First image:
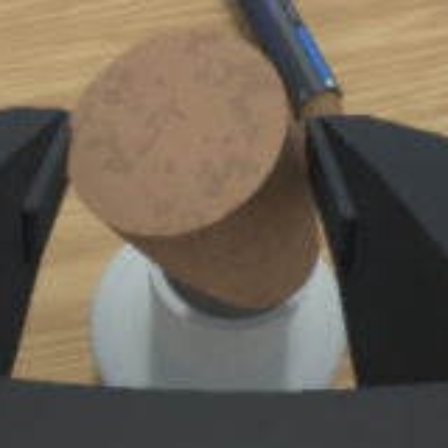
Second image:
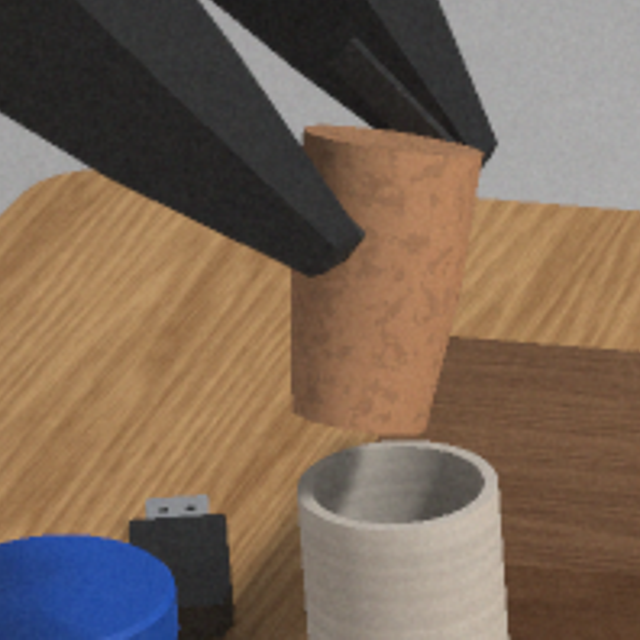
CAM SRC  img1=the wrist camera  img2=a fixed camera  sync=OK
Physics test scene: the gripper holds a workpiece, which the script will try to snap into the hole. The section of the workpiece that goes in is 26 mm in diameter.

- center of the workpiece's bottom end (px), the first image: (258, 249)
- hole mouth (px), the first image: (233, 249)
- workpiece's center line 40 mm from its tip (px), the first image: (178, 136)
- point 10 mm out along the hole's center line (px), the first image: (236, 229)
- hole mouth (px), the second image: (397, 484)
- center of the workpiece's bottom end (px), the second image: (358, 419)
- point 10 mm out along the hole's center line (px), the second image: (392, 423)
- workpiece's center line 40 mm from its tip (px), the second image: (390, 158)
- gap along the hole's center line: 11 mm
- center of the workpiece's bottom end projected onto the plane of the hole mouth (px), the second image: (363, 487)
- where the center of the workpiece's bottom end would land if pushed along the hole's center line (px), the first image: (252, 270)
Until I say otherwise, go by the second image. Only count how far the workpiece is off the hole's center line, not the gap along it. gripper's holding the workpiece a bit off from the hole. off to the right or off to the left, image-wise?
to the left
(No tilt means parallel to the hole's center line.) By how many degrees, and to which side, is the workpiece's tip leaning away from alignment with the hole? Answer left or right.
11 degrees, left
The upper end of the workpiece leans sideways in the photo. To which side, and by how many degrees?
Right, 11°
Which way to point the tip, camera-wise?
Away from the camera.
